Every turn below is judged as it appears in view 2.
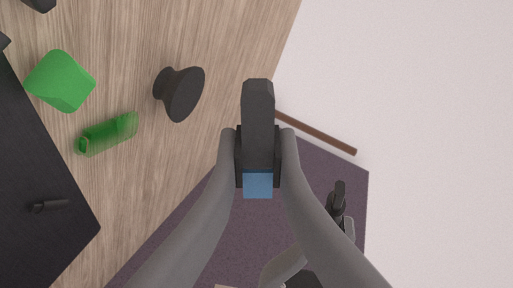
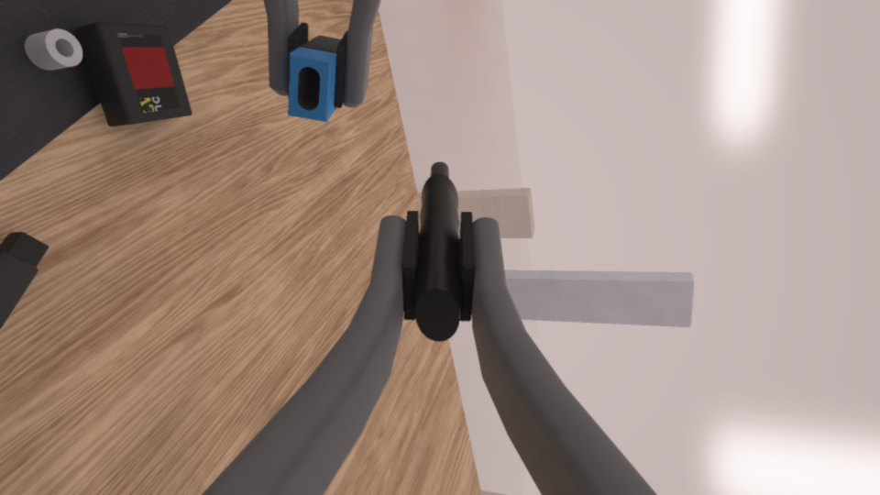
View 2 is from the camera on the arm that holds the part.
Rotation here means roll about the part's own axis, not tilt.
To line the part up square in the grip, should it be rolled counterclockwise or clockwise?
clockwise

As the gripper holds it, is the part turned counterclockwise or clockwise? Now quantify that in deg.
4° counterclockwise
